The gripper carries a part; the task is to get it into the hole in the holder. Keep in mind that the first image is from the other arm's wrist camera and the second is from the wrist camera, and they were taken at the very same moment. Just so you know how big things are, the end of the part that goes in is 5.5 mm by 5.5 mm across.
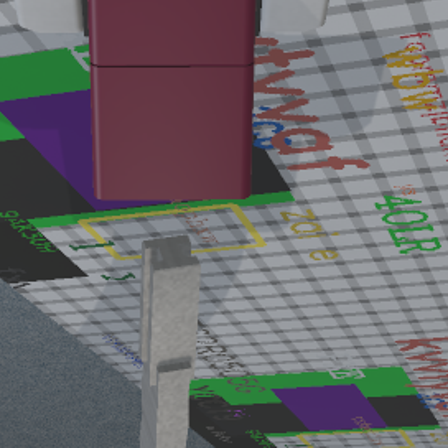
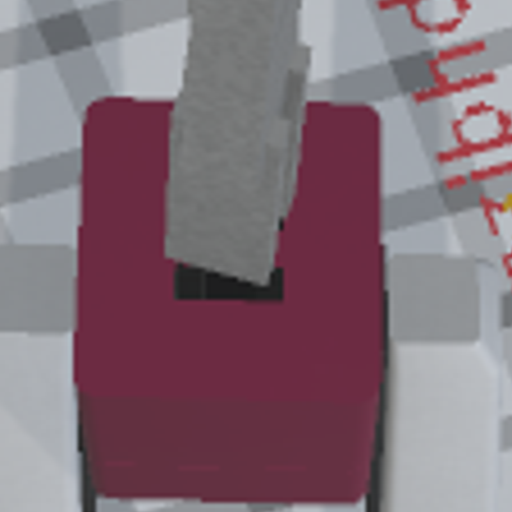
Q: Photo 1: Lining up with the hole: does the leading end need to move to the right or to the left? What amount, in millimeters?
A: 0 mm
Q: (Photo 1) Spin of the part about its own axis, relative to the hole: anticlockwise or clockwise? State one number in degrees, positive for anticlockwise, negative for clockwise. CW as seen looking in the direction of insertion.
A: -15
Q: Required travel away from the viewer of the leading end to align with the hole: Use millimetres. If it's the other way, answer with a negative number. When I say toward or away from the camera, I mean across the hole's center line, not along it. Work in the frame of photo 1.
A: 2
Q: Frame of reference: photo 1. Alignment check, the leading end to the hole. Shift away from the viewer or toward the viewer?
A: Away
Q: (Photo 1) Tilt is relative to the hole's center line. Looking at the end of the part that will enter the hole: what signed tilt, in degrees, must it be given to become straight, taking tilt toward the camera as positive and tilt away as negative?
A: -6°
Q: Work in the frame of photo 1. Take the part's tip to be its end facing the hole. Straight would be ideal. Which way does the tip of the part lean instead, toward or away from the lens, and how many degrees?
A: Toward the lens, 6°
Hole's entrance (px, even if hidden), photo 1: (172, 159)
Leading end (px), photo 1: (171, 252)
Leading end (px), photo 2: (230, 225)
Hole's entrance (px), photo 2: (229, 246)
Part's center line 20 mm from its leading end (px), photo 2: (243, 60)
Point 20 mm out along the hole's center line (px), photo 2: (226, 132)
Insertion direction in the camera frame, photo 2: [0.02, 0.46, 0.89]
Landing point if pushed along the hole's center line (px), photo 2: (231, 283)
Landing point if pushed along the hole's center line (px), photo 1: (170, 169)
